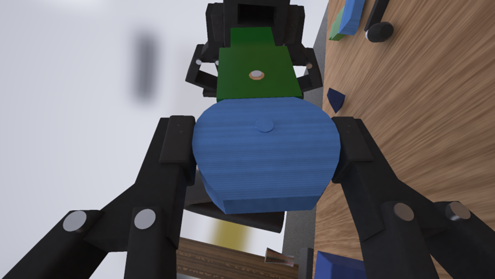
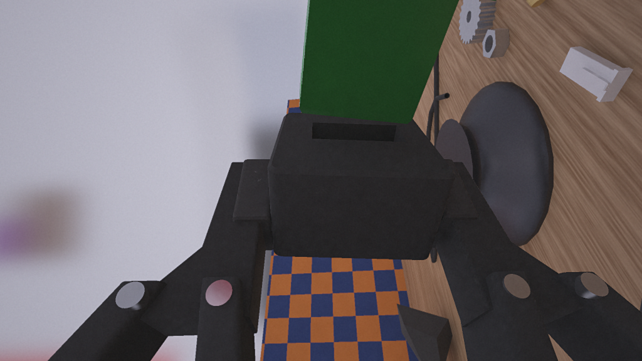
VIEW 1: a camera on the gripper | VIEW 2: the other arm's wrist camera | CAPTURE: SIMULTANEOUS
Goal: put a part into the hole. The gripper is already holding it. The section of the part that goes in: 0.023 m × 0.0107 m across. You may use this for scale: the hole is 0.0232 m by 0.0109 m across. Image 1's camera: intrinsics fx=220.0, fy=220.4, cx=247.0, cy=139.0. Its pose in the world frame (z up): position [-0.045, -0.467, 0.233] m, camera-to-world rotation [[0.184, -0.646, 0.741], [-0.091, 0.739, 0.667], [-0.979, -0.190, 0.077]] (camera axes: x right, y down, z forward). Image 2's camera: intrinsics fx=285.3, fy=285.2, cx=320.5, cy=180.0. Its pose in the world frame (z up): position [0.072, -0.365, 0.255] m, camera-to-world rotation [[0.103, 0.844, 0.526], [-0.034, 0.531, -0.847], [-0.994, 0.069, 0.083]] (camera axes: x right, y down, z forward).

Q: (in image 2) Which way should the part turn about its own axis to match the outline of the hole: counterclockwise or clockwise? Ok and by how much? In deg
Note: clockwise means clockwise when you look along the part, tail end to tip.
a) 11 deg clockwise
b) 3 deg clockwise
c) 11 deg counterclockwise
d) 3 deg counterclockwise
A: b
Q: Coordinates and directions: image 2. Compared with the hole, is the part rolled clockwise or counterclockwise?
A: counterclockwise
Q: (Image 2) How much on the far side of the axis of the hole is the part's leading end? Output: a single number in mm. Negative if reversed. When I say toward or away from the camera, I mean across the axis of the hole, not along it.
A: -9.3
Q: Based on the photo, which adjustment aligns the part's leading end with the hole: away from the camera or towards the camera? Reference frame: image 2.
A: away
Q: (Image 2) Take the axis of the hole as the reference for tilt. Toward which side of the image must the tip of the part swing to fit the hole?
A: Right
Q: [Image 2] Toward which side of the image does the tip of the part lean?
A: Left
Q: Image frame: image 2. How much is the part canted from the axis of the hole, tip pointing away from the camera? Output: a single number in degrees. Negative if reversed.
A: +8
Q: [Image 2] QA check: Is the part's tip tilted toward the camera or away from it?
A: The tip is tilted 8° away from the camera.
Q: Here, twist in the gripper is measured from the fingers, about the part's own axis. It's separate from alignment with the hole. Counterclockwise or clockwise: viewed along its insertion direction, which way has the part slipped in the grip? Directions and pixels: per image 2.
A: It has slipped counterclockwise in the grip.
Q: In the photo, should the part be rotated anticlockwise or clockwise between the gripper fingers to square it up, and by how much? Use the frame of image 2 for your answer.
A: It should be rotated 3° clockwise between the fingers.
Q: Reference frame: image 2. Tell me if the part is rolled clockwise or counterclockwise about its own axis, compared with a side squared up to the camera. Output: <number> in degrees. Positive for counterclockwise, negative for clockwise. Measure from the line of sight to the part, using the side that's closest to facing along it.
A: +13
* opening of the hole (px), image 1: [256, 15]
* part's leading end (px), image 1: [250, 36]
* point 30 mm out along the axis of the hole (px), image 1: [256, 30]
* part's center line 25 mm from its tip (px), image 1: [253, 59]
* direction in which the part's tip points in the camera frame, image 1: [-0.05, -0.78, 0.63]
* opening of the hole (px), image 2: [356, 131]
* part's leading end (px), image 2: [352, 106]
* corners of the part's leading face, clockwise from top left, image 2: [302, 91], [395, 101], [407, 123], [301, 113]
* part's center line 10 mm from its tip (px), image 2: [363, 59]
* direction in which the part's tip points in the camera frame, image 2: [-0.14, 0.75, 0.65]
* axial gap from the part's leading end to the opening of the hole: 9.3 mm
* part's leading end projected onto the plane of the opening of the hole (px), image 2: [348, 146]
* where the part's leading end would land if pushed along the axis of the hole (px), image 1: [251, 31]
